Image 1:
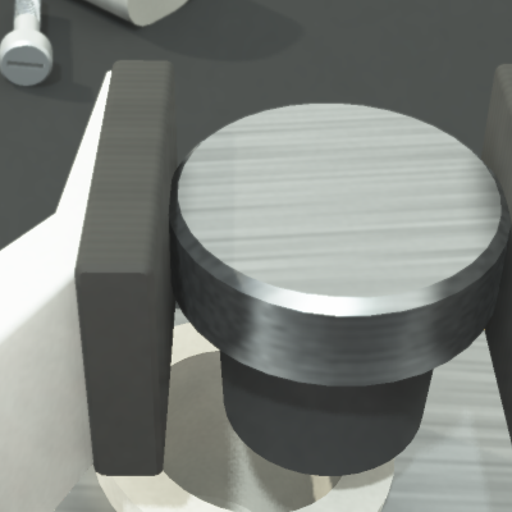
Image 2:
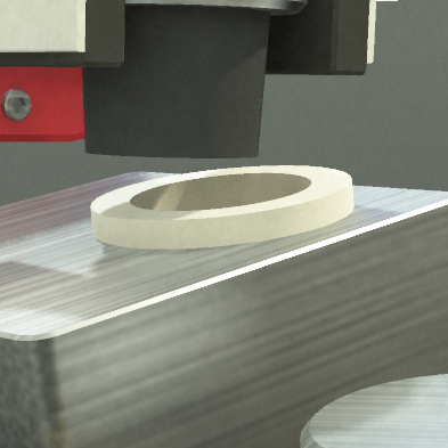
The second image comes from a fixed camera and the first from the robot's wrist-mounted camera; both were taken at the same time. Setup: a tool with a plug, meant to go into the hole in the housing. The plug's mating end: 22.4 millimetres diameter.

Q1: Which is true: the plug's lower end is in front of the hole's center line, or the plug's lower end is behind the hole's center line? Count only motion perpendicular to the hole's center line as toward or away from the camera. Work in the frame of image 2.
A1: In front
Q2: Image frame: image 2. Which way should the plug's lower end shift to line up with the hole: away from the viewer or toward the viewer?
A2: Away
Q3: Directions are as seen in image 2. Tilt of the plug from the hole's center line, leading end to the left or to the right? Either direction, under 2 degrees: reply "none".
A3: Left
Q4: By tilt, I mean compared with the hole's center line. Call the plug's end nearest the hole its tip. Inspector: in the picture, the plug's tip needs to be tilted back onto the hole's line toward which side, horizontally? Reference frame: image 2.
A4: Right
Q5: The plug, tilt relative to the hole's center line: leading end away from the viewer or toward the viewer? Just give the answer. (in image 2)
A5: Toward
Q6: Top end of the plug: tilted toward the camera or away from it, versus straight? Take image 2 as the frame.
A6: Away
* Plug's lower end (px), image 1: [323, 396]
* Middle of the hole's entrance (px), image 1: [246, 426]
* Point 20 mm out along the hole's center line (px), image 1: [285, 288]
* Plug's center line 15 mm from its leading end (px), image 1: [330, 289]
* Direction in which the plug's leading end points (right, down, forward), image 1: [0.00, 0.81, 0.59]
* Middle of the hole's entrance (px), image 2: [220, 191]
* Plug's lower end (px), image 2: [171, 154]
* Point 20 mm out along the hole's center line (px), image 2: [204, 28]
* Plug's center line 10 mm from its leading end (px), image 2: [173, 70]
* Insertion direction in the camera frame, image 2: [0.11, 0.95, 0.30]
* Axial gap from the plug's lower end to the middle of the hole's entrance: 0.59 cm
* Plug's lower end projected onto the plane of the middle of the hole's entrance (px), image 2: [176, 202]
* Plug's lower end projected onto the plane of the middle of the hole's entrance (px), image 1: [310, 434]
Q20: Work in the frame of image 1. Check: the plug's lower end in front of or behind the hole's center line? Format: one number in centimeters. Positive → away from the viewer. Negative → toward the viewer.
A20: 0.18
